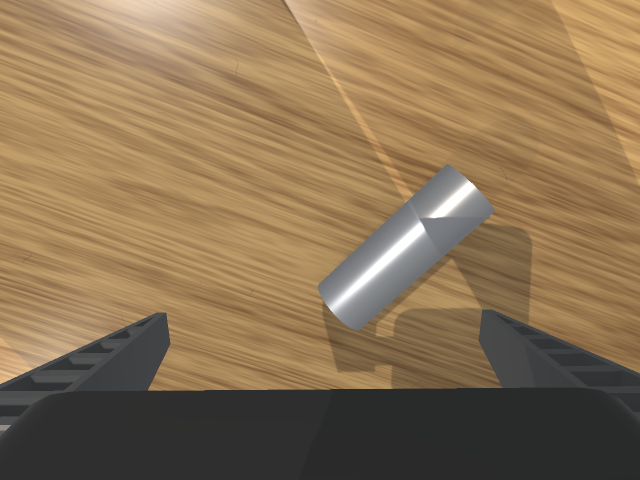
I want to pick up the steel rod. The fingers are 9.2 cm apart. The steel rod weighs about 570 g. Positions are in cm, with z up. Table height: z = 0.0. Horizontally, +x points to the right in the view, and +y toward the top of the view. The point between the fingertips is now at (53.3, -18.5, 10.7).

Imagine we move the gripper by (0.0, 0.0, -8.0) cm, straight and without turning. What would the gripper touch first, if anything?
The steel rod

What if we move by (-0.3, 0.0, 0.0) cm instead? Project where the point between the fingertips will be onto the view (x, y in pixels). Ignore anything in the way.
(314, 326)

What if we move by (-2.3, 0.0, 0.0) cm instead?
(245, 326)

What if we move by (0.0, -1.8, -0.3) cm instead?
(323, 371)

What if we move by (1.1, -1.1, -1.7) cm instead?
(356, 331)
